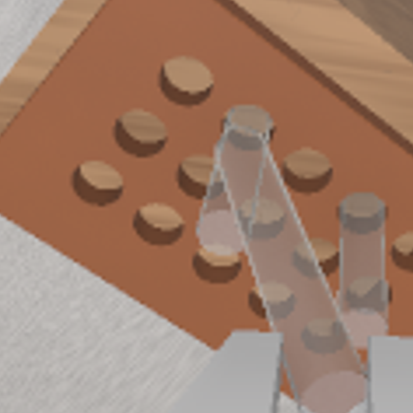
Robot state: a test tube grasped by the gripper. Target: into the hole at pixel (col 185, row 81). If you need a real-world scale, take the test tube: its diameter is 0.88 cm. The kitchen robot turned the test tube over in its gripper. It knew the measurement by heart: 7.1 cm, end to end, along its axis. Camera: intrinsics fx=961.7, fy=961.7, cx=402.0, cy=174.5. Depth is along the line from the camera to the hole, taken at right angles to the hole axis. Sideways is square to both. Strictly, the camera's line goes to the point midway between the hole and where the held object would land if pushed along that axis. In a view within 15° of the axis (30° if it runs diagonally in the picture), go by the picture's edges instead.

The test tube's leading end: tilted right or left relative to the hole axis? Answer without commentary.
Left
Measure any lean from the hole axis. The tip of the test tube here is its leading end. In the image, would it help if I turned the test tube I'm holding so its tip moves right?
Yes
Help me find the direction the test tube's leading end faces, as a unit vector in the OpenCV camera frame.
[-0.31, -0.48, 0.82]
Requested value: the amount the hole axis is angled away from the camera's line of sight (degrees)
25.7
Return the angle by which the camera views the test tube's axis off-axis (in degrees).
28.2
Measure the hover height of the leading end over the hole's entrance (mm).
20.9
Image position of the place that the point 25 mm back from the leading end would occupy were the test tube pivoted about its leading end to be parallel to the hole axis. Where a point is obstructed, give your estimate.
x=214, y=203
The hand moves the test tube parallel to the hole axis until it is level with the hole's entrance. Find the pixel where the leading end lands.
x=245, y=82
